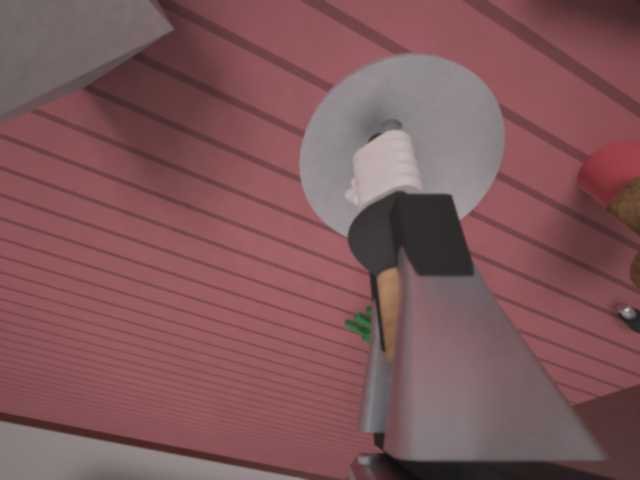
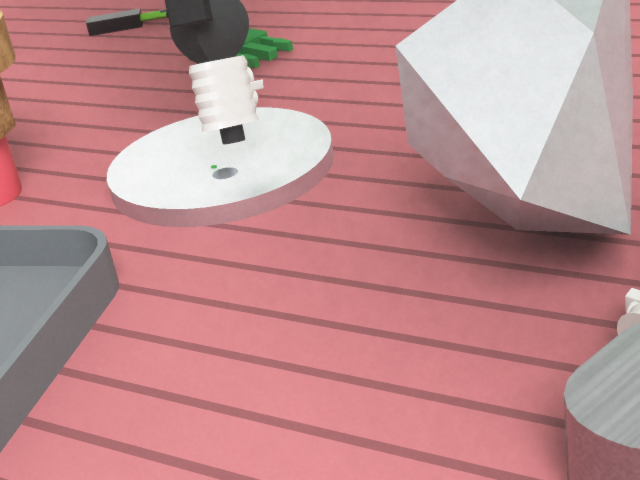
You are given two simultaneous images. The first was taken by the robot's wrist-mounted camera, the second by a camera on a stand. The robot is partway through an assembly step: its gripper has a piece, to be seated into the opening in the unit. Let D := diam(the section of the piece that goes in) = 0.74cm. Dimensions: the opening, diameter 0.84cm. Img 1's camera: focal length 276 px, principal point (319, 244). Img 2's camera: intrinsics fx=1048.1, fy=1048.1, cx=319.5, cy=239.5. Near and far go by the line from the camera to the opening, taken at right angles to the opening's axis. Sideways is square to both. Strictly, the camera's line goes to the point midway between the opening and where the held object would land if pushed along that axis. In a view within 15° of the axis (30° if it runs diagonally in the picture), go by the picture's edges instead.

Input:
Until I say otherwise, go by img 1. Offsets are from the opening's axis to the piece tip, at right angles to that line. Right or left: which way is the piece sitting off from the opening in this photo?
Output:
left
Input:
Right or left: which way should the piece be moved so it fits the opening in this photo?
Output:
right
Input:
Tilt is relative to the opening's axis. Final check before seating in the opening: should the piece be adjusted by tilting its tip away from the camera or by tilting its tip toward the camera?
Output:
It should be adjusted by tilting its tip 19.7° away from the camera.
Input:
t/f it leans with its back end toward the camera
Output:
false
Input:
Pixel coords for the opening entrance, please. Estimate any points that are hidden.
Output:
(390, 131)
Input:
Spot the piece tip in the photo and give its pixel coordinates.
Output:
(378, 142)
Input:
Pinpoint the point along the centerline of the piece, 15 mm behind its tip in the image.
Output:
(384, 175)
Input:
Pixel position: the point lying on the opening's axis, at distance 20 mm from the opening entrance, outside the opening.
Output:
(398, 153)
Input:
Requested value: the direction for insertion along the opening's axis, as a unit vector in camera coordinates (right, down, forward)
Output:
[0.08, -0.65, 0.76]
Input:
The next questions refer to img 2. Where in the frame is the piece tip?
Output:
(234, 142)
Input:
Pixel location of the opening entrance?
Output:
(225, 173)
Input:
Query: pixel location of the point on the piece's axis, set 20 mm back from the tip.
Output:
(220, 79)
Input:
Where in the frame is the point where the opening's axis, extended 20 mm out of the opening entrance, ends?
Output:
(212, 116)
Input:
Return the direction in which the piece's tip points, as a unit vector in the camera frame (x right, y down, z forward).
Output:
[0.20, 0.97, 0.16]
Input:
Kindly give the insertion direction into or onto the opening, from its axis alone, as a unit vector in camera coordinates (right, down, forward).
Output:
[0.15, 0.86, 0.49]
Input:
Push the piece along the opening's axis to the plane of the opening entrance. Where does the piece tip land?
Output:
(240, 171)
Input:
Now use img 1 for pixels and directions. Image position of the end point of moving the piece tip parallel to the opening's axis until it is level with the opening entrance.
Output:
(376, 131)
